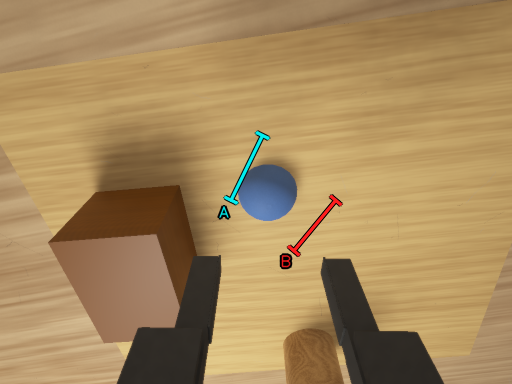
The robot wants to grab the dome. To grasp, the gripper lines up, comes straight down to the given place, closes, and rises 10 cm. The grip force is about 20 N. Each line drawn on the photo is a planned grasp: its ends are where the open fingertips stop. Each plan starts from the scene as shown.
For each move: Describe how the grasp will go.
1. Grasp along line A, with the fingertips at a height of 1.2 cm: The fingers miss it, and close on air.
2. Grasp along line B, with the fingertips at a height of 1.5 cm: The fingers miss it, and close on air.
